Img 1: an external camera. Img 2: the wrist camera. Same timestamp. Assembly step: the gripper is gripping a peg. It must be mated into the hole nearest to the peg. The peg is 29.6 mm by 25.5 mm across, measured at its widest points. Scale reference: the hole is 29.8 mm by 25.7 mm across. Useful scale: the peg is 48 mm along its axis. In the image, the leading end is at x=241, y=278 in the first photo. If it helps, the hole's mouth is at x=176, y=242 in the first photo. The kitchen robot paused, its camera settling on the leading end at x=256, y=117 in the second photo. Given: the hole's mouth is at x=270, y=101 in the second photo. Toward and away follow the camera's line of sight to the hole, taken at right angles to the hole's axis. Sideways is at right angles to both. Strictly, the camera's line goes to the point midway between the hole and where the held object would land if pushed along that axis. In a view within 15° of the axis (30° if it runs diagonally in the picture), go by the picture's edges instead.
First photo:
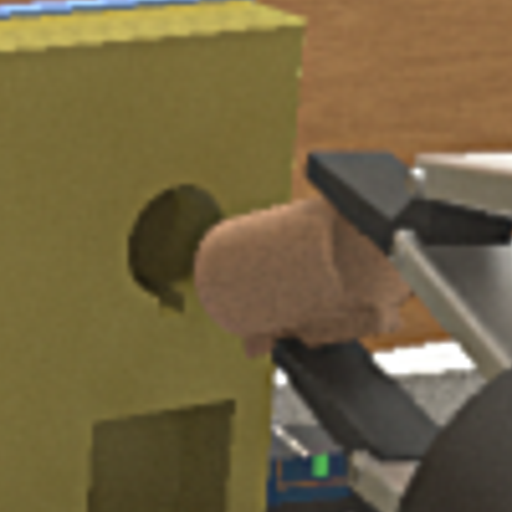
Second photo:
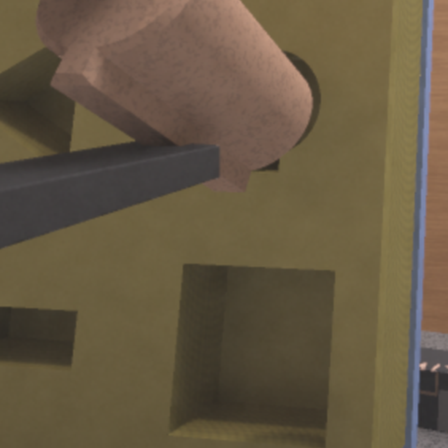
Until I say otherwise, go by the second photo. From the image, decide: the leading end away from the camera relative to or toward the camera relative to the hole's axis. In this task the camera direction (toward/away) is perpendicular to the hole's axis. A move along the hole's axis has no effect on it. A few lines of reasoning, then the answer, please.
The second photo: leading end at x=256, y=117, hole at x=270, y=101
The first photo: leading end at x=241, y=278, hole at x=176, y=242
Let g be the gap along the axis, d the offset away from the second photo's camera, and s the offset downward in the second photo
s ≈ 3.8 mm
In the second photo it looks 2.3 mm out along the axis: 0.48 g + 0.88 d - 0.02 s = 2.3
In the first photo it looks 15.7 mm out along the axis: 0.63 g - 0.71 d + 0.32 s = 15.7
Solving: g = 16.1 mm, d = -6.1 mm
Final answer: toward

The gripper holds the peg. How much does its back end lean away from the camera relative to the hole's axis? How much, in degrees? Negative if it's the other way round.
1

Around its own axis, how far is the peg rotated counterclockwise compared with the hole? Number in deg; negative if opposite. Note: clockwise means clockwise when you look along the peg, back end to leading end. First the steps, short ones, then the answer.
Across its leading end, its midline runs from x=237, y=178 to x=273, y=63
Matched to the hole, that would run from x=237, y=178 to x=273, y=63
So it's rolled about 0°
Final answer: 0

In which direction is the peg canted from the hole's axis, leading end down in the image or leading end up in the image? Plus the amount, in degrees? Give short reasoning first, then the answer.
Leading end at x=256, y=117
30 mm back along its center line: x=178, y=44
If it were straight, that would be at x=161, y=113
The difference has a component of 70.9 px up in the image
At about 5.82 px/mm, that's 70.9 / 5.82 = 12.2 mm
Its back end leans asin(12.2 / 30) = 24° that way, so its leading end points down in the image
Final answer: 24° down
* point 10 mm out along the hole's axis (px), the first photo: x=203, y=255
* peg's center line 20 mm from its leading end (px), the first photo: x=296, y=265
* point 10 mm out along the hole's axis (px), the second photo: x=247, y=99
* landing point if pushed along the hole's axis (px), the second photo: x=292, y=119
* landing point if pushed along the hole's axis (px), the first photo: x=198, y=257

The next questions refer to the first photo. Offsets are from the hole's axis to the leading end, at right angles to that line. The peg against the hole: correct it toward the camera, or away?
toward the camera

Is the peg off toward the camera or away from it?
away
